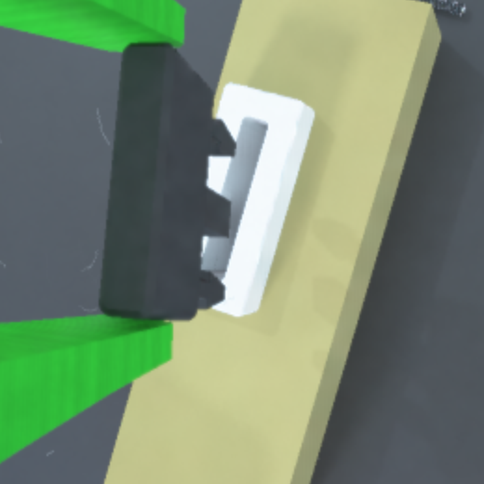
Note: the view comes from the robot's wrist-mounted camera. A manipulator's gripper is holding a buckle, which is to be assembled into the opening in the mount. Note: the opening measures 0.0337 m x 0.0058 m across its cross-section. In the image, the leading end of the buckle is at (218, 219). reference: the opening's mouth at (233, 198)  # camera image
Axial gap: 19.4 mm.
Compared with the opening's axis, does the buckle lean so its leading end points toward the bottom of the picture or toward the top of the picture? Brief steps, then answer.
Leading end at (218, 219)
30 mm back along its center line: (167, 192)
If it were straight, that would be at (151, 213)
The difference has a component of 23.4 px toward the top of the picture
At about 6.94 px/mm, that's 23.4 / 6.94 = 3.4 mm
Its rear end leans asin(3.4 / 30) = 7° that way, so its leading end points toward the bottom of the picture
So: Down

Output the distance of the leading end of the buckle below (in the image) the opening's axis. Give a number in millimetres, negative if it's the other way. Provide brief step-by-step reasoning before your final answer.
Leading end at (218, 219), opening at (233, 198)
Gap along the axis ≈ 19.4 mm
Pushed straight in, it lands at (250, 222)
Its miss has a component of 21.5 px toward the bottom of the picture
Scale that way ≈ 4.97 px/mm
Offset = 21.5 / 4.97 = 4.3 mm
So: 4.3

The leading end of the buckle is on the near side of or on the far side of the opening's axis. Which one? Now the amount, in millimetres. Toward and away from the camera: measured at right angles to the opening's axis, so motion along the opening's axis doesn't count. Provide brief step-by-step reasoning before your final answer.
Leading end at (218, 219), opening at (233, 198)
Gap along the axis ≈ 19.4 mm
Pushed straight in, it lands at (250, 222)
Its miss has a component of 19.6 px to the near side
Scale that way ≈ 4.74 px/mm
Offset = 19.6 / 4.74 = 4.1 mm
So: 4.1 mm to the near side

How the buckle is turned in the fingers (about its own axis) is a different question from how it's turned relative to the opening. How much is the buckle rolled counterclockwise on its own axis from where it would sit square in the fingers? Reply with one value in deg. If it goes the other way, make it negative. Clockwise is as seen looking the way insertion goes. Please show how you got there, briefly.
Across its leading end, its midline runs from (212, 301) to (224, 139)
Square in the fingers, that would run from (213, 301) to (223, 139)
So it's rolled about 0°
So: 0

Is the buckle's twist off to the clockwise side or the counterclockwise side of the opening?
counterclockwise

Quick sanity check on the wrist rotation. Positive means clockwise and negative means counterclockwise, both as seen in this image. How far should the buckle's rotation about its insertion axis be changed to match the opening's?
14°

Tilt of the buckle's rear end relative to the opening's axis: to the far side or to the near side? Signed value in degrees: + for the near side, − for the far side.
4

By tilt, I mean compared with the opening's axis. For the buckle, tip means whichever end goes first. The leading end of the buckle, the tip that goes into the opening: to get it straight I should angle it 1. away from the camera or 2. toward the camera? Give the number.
2

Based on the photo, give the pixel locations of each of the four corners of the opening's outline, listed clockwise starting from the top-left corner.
(243, 114), (269, 121), (223, 282), (197, 273)

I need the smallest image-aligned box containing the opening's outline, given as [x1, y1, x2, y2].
[197, 114, 269, 282]

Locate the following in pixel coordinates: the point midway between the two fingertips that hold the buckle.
(147, 183)

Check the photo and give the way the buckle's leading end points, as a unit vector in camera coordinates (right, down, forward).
[0.23, 0.16, 0.96]
